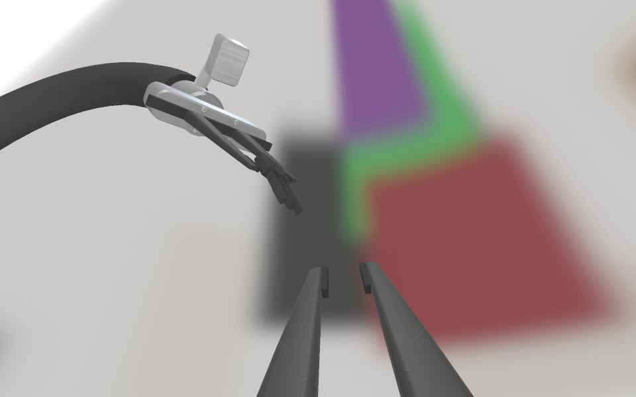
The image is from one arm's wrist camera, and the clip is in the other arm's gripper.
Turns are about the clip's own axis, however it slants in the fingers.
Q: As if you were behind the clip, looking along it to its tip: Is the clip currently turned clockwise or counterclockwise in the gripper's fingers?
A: Counterclockwise
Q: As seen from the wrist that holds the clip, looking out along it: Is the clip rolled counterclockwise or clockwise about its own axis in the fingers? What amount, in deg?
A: 16° counterclockwise
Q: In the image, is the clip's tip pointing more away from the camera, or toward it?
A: Toward
